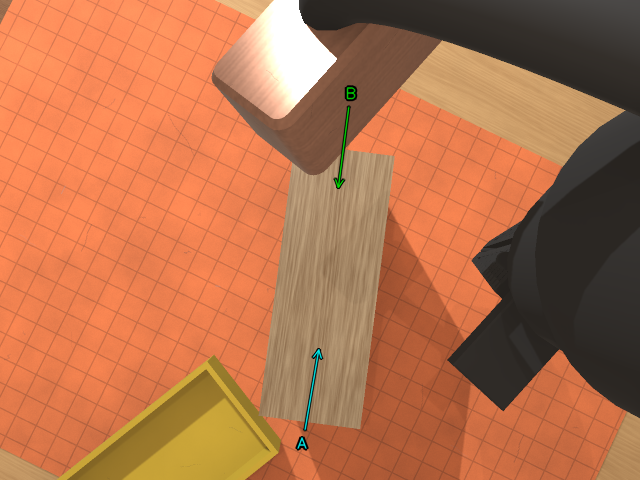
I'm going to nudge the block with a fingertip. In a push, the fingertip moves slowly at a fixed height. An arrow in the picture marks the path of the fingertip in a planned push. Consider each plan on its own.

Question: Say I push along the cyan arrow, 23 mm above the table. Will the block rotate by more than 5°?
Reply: No.

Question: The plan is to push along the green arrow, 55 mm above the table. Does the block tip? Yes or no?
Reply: No
